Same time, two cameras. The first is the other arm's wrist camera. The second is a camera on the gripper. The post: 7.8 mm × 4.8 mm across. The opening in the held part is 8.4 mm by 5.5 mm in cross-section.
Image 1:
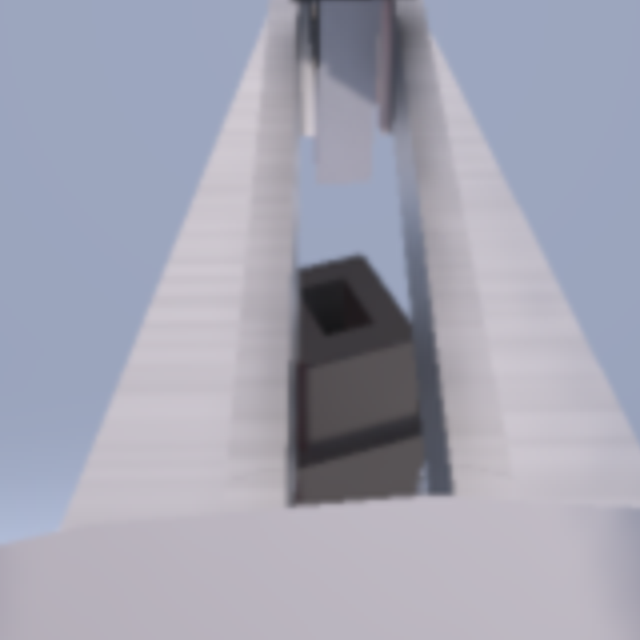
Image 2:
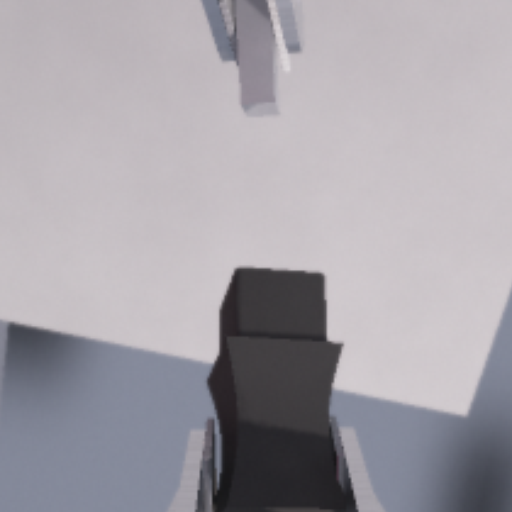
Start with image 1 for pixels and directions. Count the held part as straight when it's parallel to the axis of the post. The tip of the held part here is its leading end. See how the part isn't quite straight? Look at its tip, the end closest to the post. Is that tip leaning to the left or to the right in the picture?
Left

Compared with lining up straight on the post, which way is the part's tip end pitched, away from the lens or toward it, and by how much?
Away from the lens, 20.2°

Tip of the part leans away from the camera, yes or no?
Yes
